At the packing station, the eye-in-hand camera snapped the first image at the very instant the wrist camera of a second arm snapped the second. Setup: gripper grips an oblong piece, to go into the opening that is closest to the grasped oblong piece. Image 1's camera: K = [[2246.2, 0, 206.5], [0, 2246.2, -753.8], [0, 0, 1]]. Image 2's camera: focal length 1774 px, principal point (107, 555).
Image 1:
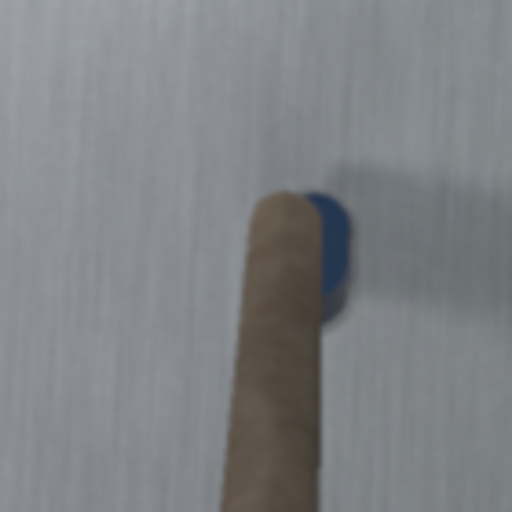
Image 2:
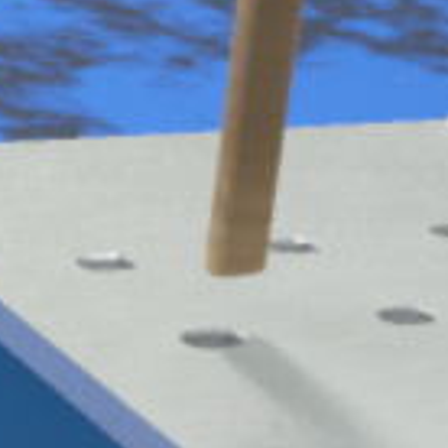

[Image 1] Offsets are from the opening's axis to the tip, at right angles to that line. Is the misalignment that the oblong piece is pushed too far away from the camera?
No
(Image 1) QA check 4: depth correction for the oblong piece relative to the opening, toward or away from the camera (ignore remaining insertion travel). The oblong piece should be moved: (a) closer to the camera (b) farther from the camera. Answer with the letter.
b
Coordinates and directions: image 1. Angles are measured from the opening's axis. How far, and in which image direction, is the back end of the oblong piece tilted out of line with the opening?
2° to the left
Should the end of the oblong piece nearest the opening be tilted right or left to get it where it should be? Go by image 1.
left
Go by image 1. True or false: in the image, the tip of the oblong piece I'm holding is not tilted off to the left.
True
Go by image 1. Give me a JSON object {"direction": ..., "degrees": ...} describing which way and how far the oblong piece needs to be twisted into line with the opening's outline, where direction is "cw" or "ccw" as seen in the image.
{"direction": "cw", "degrees": 3}
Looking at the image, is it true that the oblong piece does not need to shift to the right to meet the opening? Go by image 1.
No
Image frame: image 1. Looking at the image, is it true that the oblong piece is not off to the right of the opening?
Yes
